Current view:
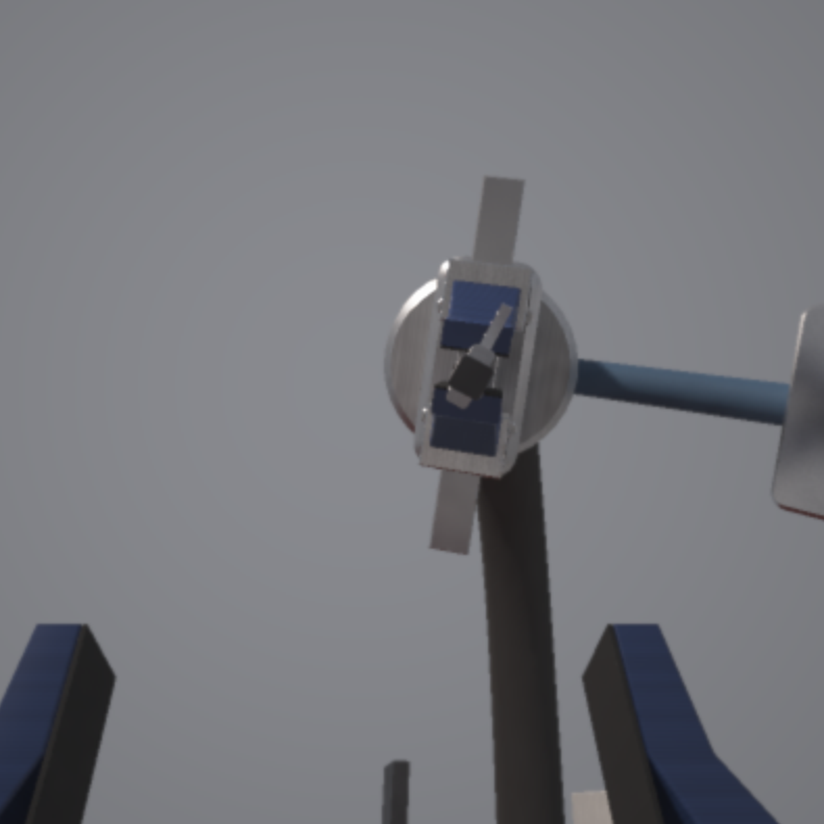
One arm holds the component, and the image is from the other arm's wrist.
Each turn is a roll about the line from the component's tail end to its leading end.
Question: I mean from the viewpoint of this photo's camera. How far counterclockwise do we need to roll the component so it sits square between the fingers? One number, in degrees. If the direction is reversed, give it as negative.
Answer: +20
